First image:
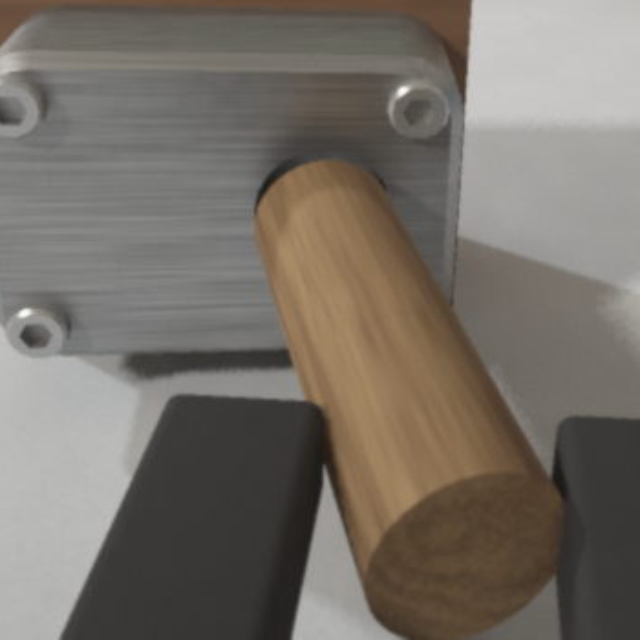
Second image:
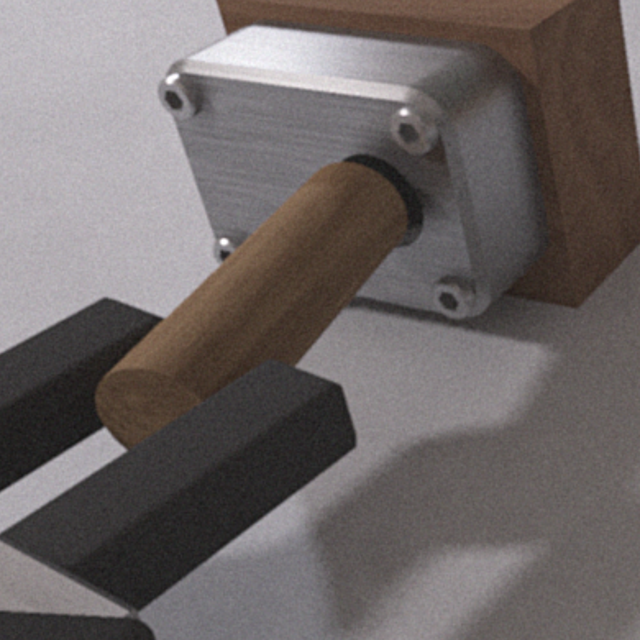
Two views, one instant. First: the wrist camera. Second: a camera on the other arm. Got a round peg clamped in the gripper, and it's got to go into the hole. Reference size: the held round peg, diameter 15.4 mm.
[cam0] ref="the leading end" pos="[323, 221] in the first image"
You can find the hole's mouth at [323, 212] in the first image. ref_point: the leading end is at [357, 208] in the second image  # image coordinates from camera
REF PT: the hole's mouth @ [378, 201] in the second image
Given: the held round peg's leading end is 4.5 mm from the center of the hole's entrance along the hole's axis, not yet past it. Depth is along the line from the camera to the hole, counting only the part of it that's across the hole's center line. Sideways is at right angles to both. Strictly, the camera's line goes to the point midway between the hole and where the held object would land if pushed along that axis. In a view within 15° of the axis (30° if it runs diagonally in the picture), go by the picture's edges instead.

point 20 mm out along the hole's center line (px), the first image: [323, 308]
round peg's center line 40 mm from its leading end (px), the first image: [429, 464]
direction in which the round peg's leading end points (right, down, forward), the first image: [-0.34, -0.39, 0.86]
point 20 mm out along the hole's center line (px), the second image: [288, 268]
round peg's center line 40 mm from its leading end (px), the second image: [206, 370]
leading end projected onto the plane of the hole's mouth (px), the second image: [376, 194]
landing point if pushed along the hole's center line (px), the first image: [323, 203]
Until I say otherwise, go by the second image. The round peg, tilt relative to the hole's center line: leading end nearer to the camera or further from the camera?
further
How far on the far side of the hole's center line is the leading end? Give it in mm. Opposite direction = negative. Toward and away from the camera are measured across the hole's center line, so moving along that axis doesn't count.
-0.6
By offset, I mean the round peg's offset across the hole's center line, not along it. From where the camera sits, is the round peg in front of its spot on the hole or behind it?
in front
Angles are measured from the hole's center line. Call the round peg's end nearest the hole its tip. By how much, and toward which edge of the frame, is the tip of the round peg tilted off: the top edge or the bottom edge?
7° toward the top edge
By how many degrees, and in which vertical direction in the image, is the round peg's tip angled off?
7° up
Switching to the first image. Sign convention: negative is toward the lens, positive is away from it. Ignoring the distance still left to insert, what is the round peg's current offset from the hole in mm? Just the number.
-1.2
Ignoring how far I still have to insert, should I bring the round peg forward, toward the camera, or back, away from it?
I should bring it back.
